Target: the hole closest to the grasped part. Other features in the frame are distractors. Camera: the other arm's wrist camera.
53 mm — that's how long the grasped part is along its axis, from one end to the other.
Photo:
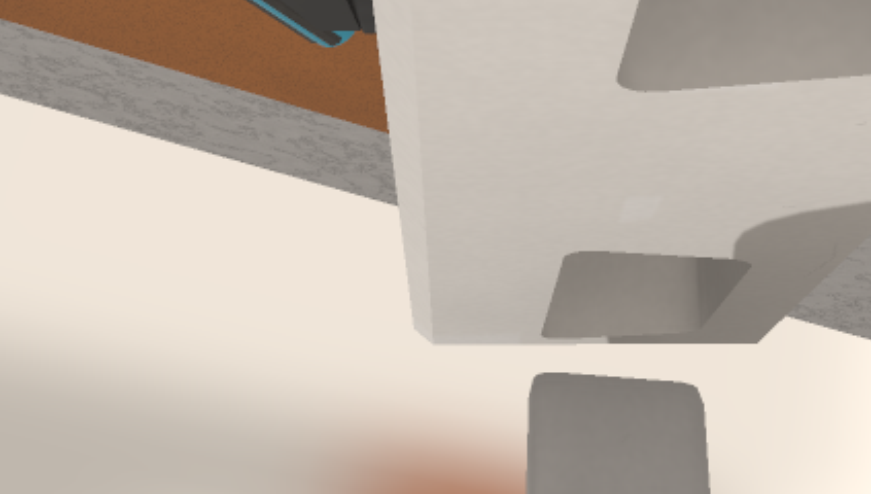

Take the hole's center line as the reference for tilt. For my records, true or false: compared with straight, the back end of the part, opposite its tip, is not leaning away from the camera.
True
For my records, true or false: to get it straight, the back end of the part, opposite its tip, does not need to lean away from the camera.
False
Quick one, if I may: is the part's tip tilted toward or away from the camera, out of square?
Away
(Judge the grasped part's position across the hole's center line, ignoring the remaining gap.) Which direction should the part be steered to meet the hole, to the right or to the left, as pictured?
It should be steered to the right.
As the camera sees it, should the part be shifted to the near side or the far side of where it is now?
the near side
